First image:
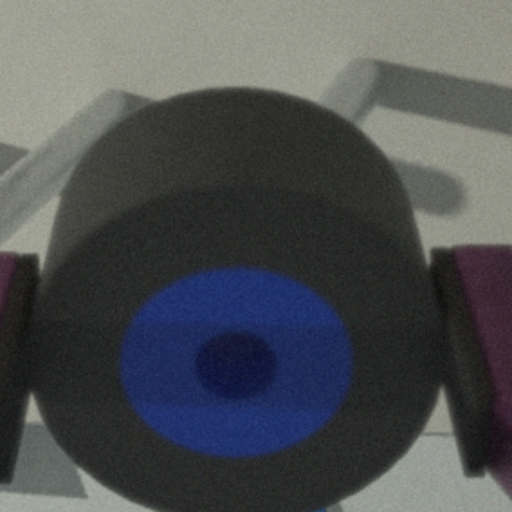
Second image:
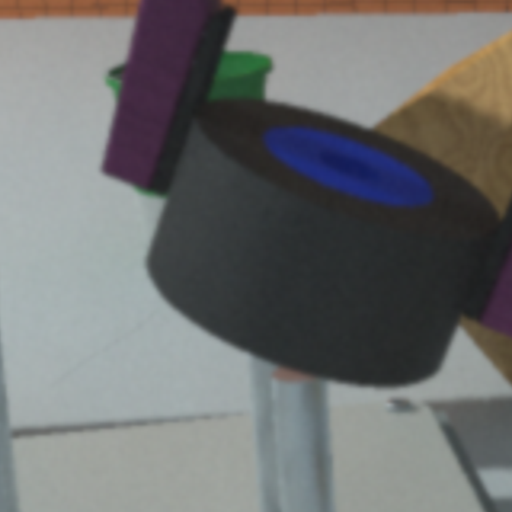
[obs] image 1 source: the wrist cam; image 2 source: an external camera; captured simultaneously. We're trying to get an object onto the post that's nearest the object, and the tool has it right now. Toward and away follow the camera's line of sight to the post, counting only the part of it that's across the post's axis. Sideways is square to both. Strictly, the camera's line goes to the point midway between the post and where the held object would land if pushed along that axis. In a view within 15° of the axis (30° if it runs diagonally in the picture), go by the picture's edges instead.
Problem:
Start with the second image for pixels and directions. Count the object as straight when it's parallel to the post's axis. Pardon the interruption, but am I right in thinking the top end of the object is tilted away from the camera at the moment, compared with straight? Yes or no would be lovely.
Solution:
No
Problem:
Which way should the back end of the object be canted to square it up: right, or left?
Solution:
It should be canted left.
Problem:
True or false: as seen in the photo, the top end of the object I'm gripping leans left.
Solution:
False
